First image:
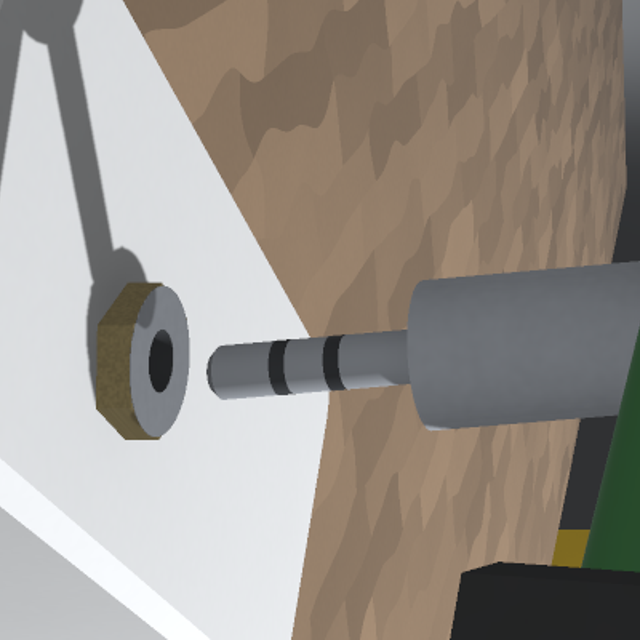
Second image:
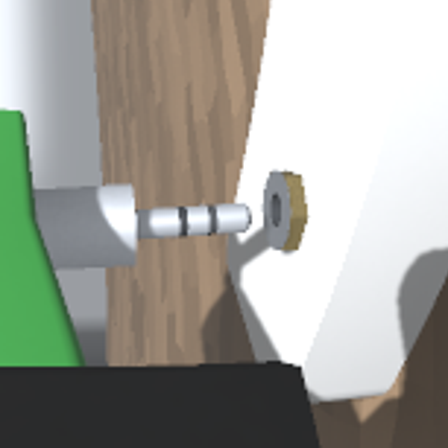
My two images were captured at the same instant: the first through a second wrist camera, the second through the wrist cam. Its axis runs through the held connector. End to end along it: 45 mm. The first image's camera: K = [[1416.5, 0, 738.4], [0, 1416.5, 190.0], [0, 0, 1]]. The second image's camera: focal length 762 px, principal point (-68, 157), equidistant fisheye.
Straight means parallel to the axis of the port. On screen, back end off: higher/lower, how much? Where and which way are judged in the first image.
Higher, 5°

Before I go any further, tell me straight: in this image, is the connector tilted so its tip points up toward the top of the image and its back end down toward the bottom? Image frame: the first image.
No

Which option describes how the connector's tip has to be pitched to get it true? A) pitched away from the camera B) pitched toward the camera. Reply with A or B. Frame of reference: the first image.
B

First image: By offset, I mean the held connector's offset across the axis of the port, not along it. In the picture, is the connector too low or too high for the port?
It's too low in the picture.

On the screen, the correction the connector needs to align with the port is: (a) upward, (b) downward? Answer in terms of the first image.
(a) upward
